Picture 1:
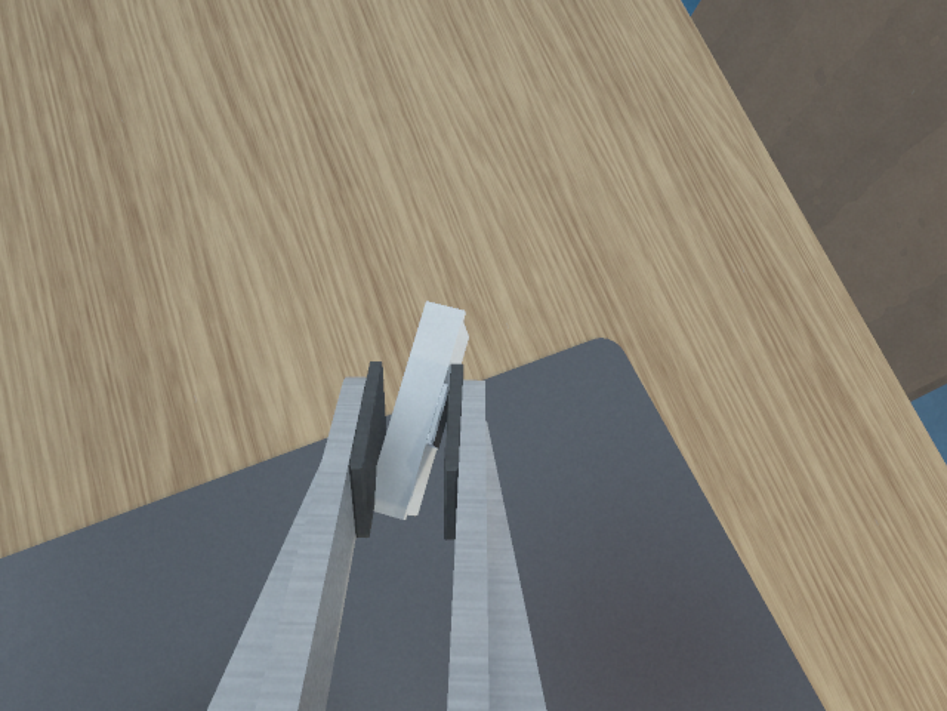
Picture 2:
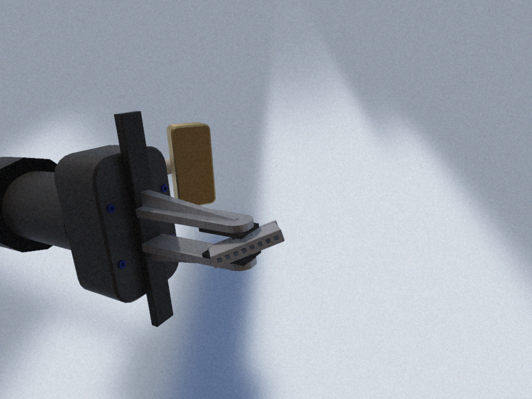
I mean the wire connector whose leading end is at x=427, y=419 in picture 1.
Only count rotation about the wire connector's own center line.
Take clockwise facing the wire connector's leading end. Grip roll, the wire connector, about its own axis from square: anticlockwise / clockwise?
Anticlockwise
